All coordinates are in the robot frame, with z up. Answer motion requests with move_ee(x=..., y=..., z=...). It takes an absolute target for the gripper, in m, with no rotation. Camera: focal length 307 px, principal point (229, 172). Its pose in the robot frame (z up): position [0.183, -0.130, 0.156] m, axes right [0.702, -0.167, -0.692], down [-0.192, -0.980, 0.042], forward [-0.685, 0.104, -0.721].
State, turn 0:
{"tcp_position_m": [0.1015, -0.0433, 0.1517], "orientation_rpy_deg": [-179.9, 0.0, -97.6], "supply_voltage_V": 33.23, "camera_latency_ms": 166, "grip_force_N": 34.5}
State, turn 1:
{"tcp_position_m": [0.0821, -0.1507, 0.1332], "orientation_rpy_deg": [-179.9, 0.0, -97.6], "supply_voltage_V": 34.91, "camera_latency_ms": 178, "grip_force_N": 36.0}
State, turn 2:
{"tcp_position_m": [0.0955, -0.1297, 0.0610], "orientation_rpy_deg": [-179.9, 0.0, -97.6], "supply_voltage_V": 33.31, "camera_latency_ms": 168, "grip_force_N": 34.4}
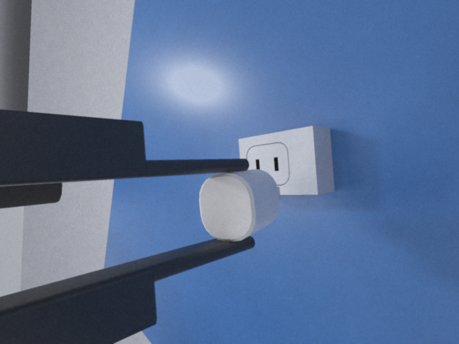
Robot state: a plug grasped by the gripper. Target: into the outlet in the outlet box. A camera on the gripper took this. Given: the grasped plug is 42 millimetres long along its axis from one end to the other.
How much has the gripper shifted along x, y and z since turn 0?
[-0.0060, -0.0864, -0.0907]

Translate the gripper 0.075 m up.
move_ee(x=0.0955, y=-0.1297, z=0.1360)

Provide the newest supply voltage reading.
33.31 V

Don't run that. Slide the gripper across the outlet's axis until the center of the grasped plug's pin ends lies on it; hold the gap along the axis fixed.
move_ee(x=0.0880, y=-0.1139, z=0.0610)
